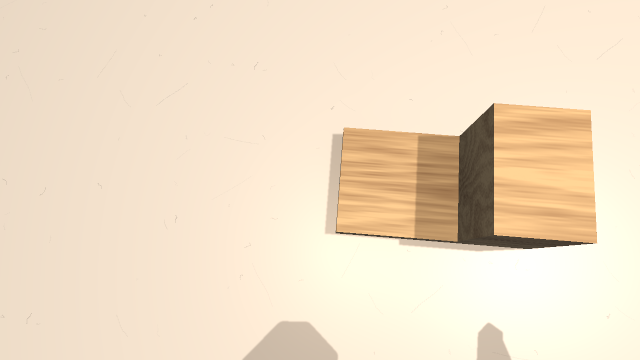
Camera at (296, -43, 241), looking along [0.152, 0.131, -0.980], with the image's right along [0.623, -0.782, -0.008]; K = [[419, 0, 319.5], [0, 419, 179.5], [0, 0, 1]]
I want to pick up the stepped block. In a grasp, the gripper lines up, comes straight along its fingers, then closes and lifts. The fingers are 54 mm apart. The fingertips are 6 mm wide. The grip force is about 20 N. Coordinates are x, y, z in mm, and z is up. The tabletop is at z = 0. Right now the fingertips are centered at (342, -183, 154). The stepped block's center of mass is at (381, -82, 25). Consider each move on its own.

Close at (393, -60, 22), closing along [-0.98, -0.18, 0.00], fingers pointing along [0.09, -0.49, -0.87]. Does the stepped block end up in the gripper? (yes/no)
no

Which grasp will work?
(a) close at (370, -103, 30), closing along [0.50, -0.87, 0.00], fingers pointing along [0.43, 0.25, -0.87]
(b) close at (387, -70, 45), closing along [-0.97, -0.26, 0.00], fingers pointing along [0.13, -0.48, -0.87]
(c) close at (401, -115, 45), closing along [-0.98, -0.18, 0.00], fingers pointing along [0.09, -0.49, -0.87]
(a)

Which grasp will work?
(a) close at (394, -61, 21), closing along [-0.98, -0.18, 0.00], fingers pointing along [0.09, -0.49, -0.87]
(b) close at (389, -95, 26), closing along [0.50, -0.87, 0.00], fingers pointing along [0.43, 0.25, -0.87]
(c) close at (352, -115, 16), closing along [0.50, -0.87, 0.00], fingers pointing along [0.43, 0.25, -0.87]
(b)

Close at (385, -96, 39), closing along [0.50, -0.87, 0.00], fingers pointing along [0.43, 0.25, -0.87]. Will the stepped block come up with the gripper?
Yes.

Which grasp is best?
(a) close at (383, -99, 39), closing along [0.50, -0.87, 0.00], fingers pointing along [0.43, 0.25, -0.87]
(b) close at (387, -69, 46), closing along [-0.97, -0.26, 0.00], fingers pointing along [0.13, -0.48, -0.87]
(a)
